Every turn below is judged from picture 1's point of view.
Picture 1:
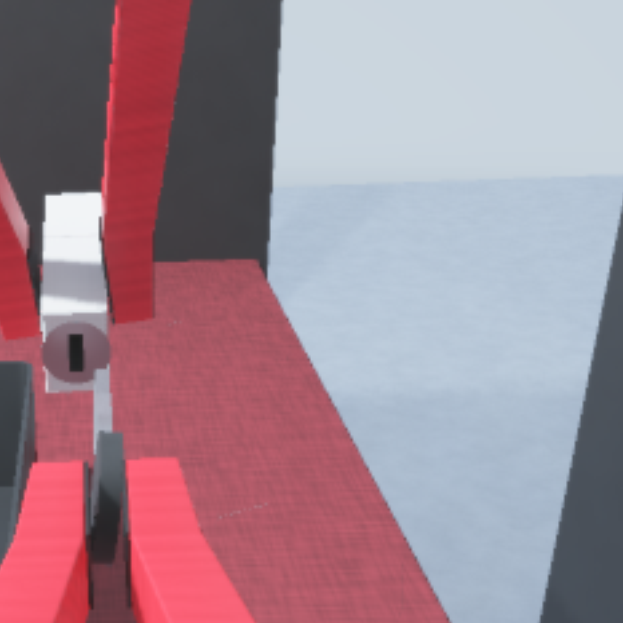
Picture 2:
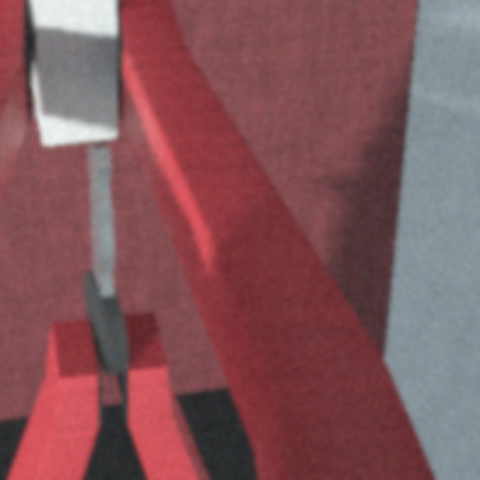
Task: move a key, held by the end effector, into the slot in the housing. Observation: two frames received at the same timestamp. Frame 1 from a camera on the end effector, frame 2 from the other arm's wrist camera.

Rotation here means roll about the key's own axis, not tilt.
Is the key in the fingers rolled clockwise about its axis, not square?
yes
